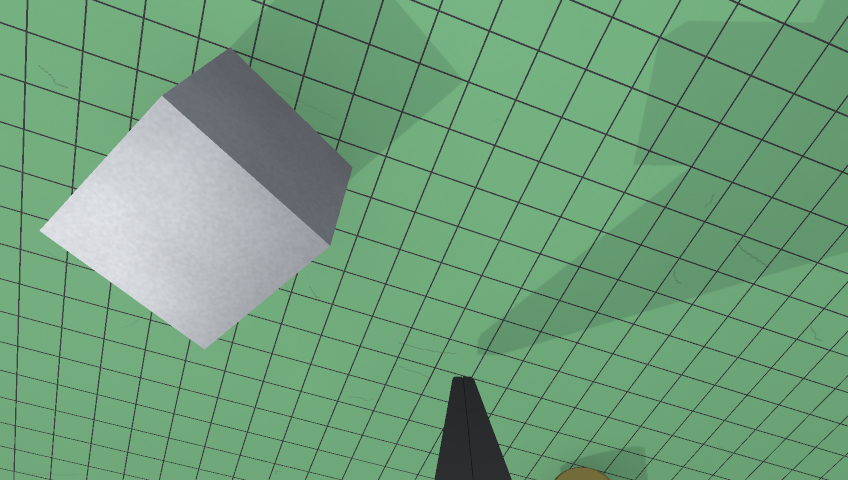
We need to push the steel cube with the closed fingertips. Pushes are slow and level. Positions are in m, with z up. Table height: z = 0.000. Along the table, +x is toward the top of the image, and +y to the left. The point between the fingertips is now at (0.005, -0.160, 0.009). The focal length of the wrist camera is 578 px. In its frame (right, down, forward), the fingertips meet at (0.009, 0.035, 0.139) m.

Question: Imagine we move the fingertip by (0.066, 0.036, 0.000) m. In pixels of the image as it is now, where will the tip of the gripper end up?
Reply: (278, 117)

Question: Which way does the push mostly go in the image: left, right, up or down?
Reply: up

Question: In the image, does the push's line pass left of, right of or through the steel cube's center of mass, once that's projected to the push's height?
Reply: Right of it

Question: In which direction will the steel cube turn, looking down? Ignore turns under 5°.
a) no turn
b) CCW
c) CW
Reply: b
